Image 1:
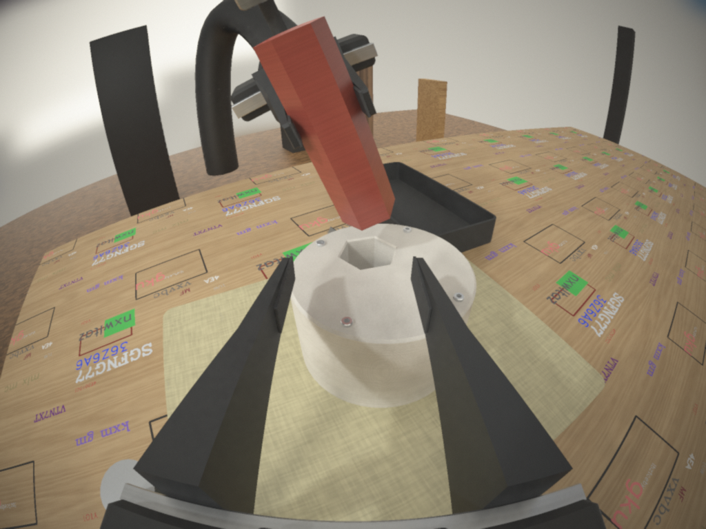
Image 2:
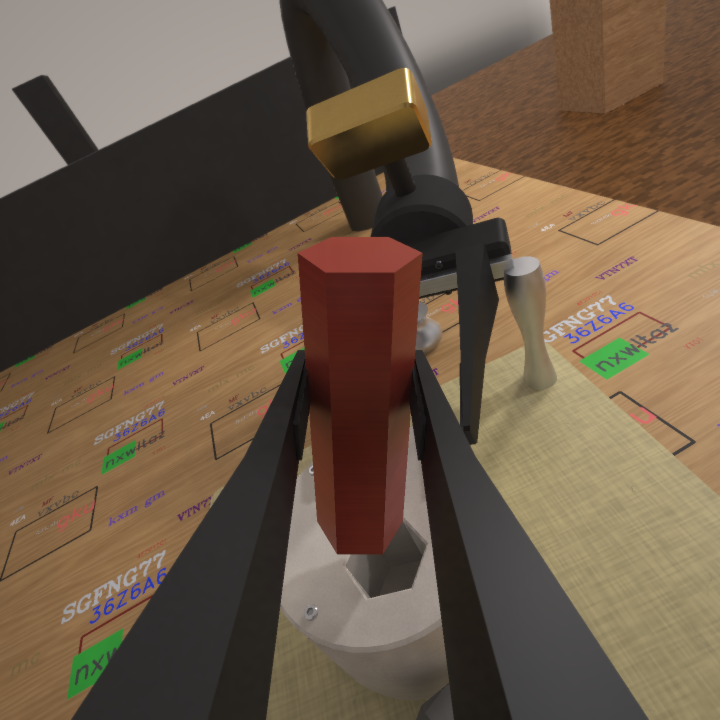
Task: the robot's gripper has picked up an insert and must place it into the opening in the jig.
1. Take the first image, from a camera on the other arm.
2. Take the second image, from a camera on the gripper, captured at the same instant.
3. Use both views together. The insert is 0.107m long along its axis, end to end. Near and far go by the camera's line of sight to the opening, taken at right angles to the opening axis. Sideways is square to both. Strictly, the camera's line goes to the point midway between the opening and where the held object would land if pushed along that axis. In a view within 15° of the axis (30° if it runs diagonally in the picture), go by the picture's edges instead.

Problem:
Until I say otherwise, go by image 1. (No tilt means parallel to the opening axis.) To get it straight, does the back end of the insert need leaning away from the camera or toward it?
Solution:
Away from the camera
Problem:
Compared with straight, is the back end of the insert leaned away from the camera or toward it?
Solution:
Toward the camera
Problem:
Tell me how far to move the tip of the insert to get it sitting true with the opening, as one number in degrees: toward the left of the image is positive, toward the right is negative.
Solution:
18°
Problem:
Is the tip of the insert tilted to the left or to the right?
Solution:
The tip is tilted to the right.
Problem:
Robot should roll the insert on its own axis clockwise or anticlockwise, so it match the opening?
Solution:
anticlockwise
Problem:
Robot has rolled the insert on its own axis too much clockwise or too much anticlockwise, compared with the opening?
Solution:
clockwise
